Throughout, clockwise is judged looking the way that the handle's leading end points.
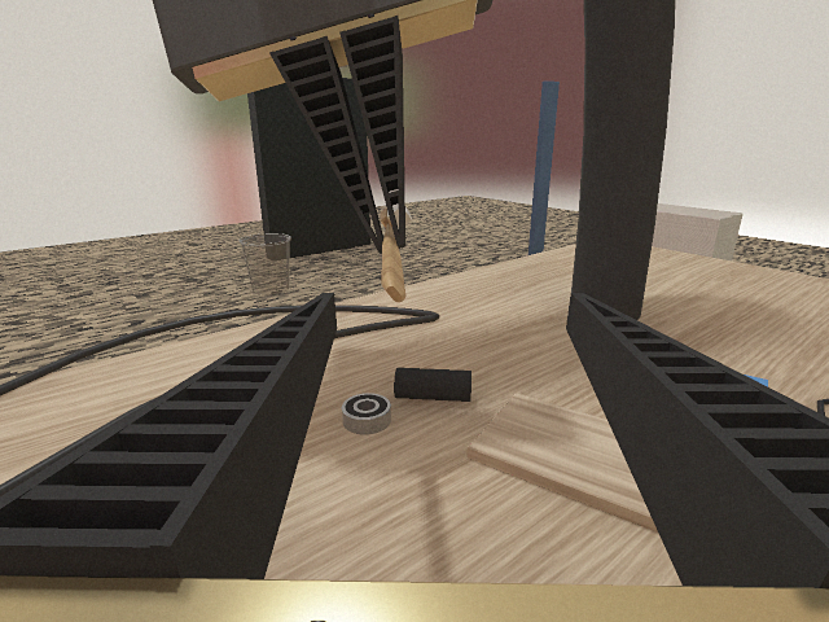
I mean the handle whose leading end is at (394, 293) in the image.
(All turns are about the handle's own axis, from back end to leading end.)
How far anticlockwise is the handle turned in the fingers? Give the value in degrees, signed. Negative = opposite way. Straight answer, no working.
-22

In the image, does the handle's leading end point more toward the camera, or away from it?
toward
